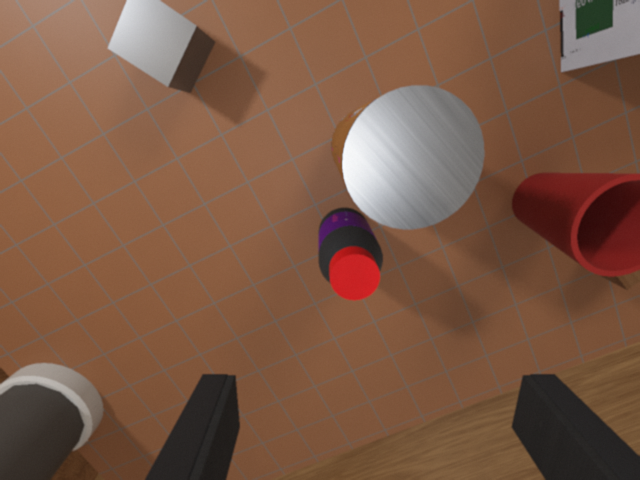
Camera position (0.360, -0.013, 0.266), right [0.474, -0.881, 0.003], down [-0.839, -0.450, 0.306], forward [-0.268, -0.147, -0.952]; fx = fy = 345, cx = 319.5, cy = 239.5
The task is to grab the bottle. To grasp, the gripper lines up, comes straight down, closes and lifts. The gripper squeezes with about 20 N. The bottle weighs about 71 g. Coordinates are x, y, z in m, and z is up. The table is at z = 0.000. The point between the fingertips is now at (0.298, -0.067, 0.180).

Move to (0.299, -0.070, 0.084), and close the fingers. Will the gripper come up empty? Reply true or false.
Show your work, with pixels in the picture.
Open fingertips: (281, 276) and (431, 276)
Their height above the table: 0.084 m
Way in: clear.
The fingers overlap it by 0.005 m from their tips.
Width at the pads: 0.027 m
Once gripped, the pads press on it head-on.
Weight: about 71 g
Center of mass: (347, 248), 0.002 m horizontally from the middle of where it's gripped
The pads can hold that.
Answer: false

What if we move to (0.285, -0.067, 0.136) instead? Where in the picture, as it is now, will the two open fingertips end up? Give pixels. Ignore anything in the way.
(248, 346) and (444, 346)

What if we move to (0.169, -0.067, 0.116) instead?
(172, 475) and (319, 475)

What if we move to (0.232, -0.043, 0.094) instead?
(186, 355) and (333, 355)

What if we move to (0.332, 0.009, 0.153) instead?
(85, 174) and (351, 175)
